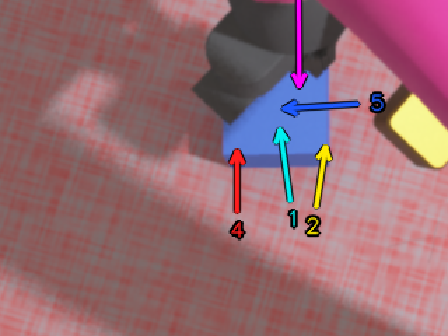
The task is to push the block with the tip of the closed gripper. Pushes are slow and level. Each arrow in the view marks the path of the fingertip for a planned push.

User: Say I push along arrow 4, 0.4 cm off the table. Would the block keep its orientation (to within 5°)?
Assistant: No.
